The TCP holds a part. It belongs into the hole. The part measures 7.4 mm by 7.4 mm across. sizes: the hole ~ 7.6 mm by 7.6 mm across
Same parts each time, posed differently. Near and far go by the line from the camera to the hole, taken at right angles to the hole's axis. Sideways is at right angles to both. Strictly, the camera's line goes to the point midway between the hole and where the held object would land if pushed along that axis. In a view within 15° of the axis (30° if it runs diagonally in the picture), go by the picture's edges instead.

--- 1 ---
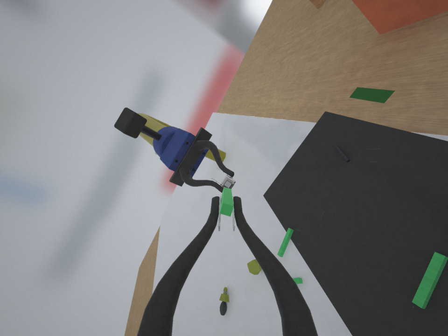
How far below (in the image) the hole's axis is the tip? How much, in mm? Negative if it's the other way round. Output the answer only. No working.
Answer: 2
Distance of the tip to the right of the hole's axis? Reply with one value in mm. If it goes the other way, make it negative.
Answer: -2
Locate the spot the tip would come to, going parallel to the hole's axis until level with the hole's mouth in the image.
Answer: (226, 186)
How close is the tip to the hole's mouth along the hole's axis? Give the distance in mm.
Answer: Can't tell exactly from nearly end-on: about 14 to 35 mm. A look from the side would settle it.

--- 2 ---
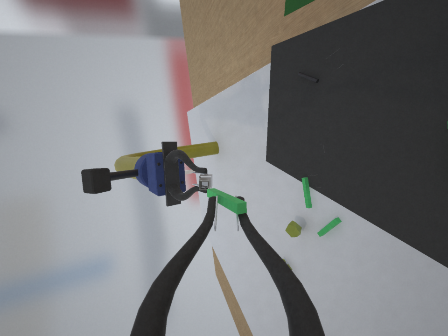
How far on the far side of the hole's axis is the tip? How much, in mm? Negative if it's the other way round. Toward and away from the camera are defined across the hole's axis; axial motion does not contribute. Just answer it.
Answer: 0
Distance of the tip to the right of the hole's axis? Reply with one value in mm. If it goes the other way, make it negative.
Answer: 8
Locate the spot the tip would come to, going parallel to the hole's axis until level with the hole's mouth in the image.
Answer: (211, 188)
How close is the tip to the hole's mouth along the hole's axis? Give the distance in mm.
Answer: Can't tell exactly at this size: about 4 to 23 mm. A closer look would settle it.

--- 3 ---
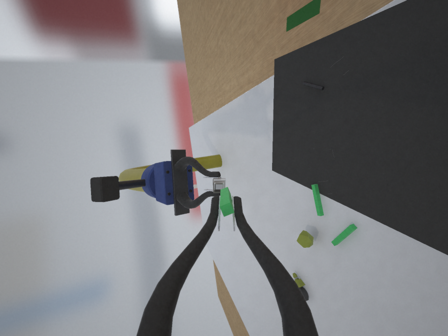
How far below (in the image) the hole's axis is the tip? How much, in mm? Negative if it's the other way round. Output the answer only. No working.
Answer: 2
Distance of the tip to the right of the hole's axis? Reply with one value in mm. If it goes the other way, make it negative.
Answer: 7
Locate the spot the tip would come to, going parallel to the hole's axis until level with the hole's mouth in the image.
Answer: (225, 190)
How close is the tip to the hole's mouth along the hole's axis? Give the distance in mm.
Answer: Can't tell exactly from nearly end-on: about 0 to 15 mm. A look from the side would settle it.

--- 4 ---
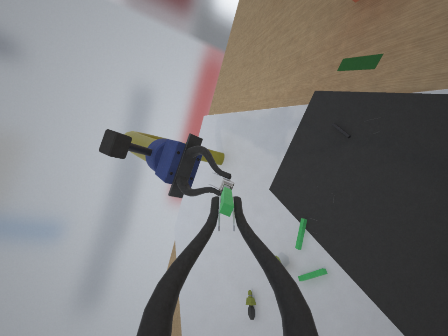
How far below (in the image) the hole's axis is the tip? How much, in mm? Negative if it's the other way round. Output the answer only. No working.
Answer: 0
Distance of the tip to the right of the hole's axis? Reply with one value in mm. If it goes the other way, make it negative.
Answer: 0
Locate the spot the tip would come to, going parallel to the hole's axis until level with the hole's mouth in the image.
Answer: (226, 189)
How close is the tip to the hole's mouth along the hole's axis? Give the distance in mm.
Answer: Can't tell exactly from nearly end-on: about 0 to 20 mm. A look from the side would settle it.

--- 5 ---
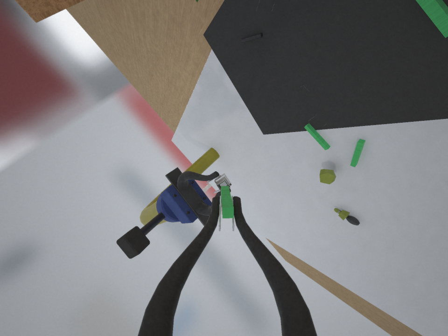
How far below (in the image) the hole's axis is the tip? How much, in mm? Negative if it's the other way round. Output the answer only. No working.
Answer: 1
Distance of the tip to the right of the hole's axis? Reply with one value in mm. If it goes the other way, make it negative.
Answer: 1
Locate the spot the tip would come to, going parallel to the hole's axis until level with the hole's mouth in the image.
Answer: (224, 187)
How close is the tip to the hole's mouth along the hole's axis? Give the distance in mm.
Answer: Can't tell exactly from nearly end-on: about 0 to 17 mm. A look from the side would settle it.

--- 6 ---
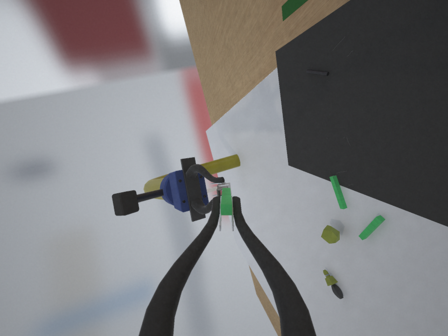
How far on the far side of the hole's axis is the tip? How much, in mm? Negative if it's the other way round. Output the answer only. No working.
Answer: -6
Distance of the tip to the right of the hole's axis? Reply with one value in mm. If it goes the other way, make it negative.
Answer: 3
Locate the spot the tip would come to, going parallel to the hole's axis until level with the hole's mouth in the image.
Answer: (227, 189)
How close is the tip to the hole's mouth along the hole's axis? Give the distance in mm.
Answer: Can't tell exactly at this size: about 0 to 17 mm. A closer look would settle it.

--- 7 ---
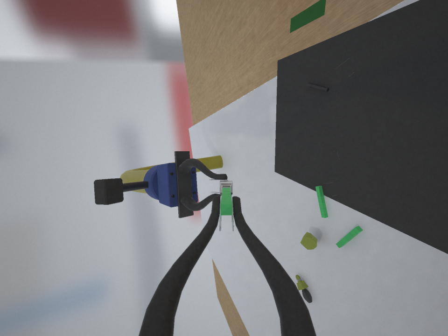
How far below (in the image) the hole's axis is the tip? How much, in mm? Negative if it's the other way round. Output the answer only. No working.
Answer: 0
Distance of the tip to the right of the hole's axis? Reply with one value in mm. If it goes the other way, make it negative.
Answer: 0
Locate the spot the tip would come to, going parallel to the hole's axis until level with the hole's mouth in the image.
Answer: (226, 191)
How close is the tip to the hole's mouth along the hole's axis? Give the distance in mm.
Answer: Can't tell exactly from nearly end-on: about 0 to 13 mm. A look from the side would settle it.

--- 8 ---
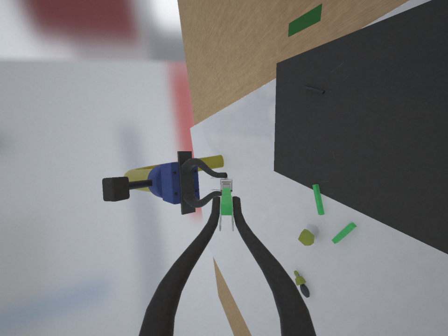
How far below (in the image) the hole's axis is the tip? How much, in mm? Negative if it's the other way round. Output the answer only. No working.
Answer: 0
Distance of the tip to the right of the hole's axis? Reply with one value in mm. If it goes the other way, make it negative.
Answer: 0
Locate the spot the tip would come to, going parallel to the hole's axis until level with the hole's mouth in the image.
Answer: (226, 188)
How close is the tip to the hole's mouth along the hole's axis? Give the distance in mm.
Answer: Can't tell exactly from nearly end-on: about 8 to 28 mm. A look from the side would settle it.
